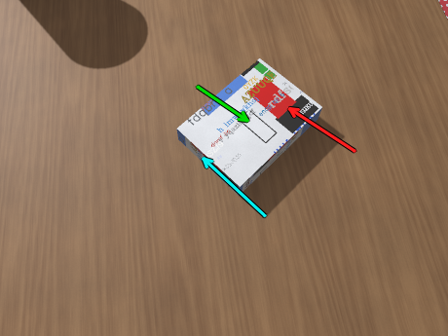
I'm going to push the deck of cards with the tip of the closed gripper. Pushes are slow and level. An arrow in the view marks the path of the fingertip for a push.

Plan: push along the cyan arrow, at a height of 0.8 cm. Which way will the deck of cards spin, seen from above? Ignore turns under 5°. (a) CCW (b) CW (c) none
b
